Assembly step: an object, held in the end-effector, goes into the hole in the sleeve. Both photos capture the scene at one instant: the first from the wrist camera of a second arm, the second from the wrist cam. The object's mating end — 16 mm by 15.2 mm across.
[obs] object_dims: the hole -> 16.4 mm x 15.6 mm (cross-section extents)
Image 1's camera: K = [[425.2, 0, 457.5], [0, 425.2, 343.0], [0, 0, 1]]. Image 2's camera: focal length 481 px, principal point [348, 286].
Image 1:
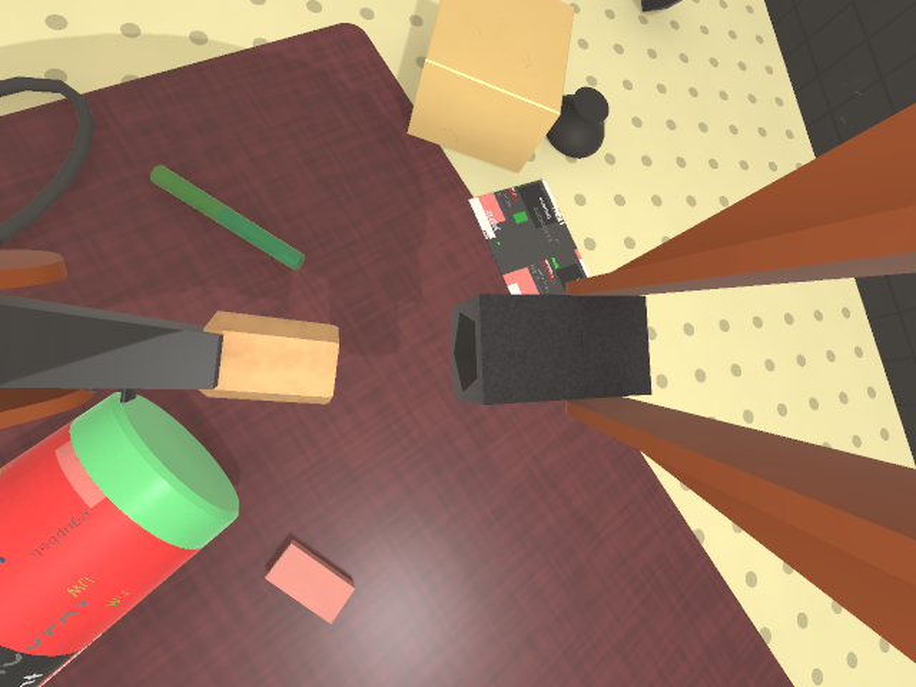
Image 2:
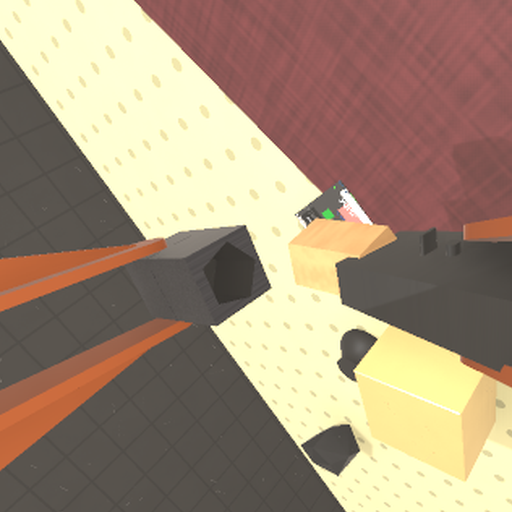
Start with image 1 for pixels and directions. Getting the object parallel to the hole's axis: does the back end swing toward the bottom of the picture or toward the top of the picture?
Down
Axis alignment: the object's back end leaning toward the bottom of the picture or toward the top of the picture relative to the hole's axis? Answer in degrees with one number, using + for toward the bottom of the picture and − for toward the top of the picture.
-7
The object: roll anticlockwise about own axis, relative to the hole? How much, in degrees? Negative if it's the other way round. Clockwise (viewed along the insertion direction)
-6
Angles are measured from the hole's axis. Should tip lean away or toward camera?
toward
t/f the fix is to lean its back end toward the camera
false
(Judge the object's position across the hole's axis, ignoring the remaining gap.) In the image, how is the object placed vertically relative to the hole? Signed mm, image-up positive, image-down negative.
-2 mm
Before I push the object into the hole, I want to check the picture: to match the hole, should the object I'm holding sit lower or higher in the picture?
higher
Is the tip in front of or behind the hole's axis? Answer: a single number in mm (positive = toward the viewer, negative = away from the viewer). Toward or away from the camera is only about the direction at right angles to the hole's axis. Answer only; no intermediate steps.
-7
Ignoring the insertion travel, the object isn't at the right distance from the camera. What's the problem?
It's too far from the camera.
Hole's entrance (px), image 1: [465, 351]
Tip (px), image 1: [334, 366]
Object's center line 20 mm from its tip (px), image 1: [219, 356]
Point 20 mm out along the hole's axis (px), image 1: [360, 354]
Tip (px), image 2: [312, 254]
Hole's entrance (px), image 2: [231, 274]
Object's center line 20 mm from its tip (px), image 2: [378, 266]
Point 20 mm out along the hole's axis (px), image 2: [282, 274]
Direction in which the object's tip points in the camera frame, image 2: [-0.73, -0.17, 0.66]
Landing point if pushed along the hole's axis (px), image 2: [247, 256]
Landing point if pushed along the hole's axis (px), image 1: [456, 362]
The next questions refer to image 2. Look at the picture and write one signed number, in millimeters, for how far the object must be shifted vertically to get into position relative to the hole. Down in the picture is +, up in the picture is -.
+5 mm
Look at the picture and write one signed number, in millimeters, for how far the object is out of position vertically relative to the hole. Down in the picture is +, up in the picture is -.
-5 mm
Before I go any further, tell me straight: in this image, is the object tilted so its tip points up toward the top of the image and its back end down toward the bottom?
Yes
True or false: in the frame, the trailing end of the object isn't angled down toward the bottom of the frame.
False
